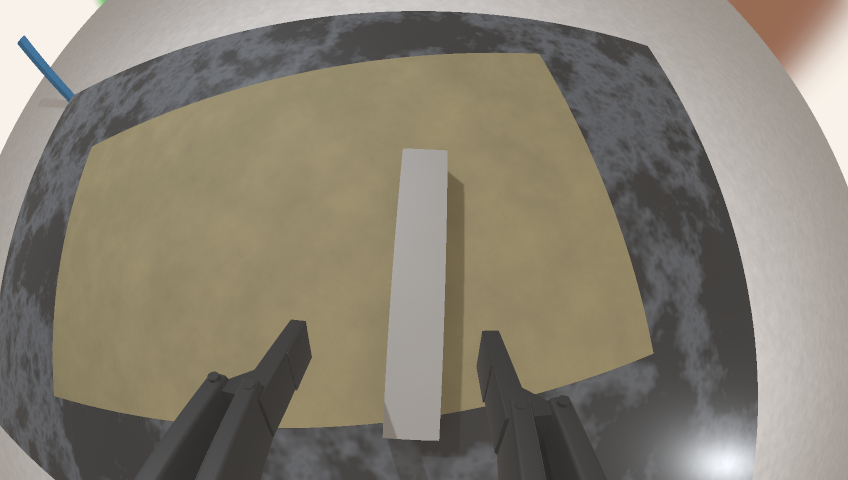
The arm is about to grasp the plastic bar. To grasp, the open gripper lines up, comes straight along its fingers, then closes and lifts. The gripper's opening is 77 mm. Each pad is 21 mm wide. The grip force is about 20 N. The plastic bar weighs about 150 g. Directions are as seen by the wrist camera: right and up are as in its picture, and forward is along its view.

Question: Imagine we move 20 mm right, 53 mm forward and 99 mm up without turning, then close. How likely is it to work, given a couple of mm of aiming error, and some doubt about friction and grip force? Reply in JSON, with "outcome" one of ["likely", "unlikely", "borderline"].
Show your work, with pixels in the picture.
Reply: Open fingertips: (370, 151) and (497, 157)
Their height above the table: 60 mm
Way in: clear.
Between the pads: nothing. They close 37 mm short of it.
Answer: {"outcome": "unlikely"}

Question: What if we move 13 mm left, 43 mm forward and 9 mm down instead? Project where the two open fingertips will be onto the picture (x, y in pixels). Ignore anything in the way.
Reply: (312, 331) and (443, 340)

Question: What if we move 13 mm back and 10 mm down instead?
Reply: (301, 371) and (483, 382)
